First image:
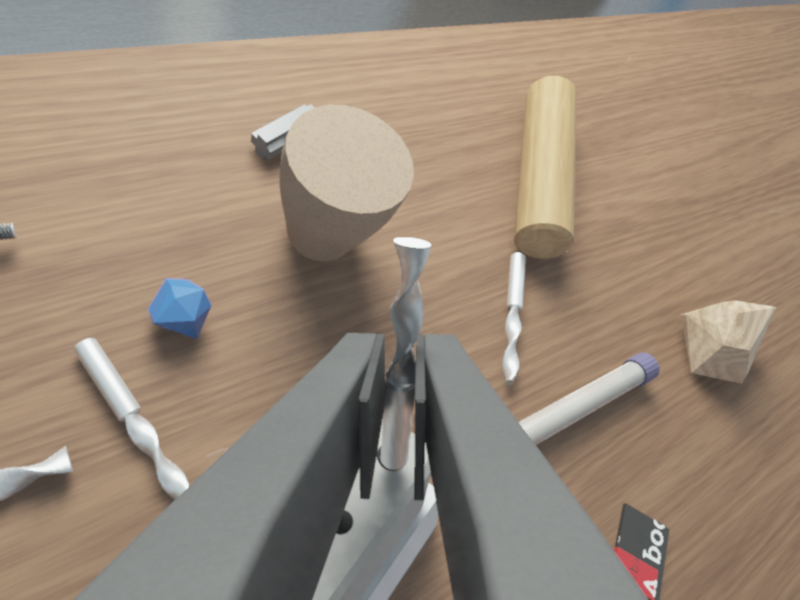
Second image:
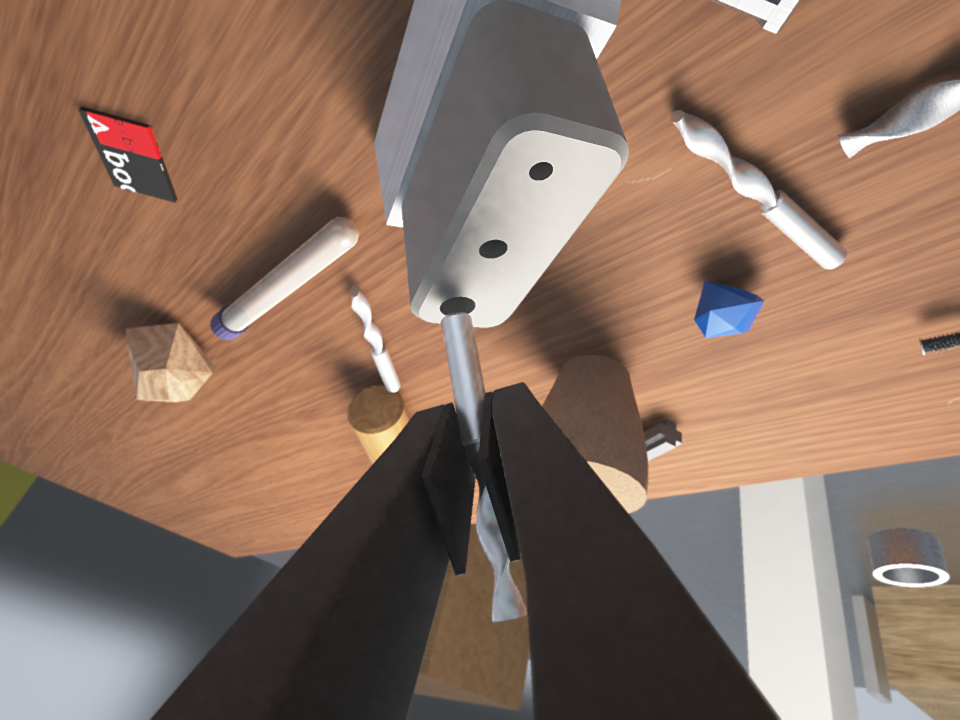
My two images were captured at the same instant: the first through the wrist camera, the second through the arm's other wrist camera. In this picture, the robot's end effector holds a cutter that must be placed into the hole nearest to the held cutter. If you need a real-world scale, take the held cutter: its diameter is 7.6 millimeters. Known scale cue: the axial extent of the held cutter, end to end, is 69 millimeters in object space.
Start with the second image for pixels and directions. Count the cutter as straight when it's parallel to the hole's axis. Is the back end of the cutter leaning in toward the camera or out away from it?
away

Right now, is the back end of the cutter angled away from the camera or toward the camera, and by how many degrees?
Away from the camera, 14.9 degrees

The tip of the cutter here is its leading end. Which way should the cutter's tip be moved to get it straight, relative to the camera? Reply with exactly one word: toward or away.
away

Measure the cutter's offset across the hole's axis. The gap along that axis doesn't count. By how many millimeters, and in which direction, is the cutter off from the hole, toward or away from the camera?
3.0 mm toward the camera

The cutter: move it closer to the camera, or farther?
Farther

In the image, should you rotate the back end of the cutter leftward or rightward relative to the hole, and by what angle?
Leftward, 2.4°

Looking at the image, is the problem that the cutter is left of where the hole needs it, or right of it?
It's left of it.
